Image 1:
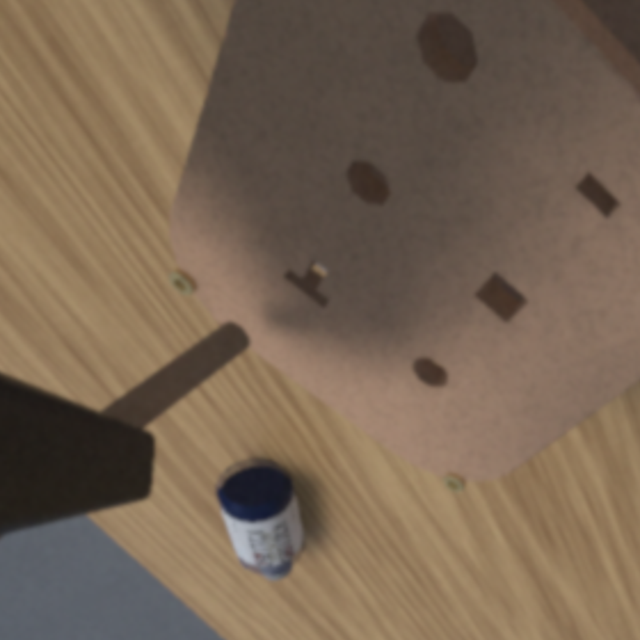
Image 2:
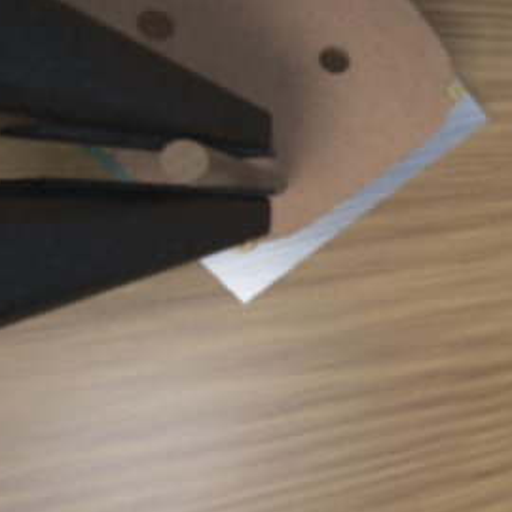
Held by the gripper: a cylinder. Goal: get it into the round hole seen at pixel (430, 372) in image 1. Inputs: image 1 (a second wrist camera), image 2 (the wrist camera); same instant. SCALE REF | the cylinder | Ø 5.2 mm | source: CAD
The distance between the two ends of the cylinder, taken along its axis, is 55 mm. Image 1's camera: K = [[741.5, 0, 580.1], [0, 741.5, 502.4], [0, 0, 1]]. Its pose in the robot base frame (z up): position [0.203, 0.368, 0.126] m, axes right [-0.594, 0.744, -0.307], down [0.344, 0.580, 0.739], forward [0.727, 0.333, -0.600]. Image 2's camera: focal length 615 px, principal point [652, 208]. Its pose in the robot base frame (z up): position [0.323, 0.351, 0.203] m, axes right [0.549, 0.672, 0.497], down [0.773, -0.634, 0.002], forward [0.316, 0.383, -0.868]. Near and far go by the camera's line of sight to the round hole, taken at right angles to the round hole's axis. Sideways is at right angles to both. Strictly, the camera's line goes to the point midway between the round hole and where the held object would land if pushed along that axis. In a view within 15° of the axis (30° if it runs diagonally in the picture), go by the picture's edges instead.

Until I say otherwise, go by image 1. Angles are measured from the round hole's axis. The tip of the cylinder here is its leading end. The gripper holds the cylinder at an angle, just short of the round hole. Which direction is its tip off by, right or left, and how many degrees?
Right, 6 degrees
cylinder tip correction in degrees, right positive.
-6
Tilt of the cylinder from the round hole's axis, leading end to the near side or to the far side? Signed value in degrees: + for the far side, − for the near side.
+6
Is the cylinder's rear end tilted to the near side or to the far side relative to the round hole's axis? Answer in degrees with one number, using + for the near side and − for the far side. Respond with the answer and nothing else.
+6
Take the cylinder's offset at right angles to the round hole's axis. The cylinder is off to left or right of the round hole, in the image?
Left
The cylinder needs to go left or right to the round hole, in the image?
Right
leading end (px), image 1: [236, 335]
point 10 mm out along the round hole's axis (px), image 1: [403, 412]
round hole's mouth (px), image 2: [334, 60]
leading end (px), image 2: [274, 184]
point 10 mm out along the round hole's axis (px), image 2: [337, 50]
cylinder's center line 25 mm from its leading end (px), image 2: [243, 176]
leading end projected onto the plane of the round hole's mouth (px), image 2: [275, 185]
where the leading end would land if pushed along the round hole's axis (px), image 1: [259, 311]
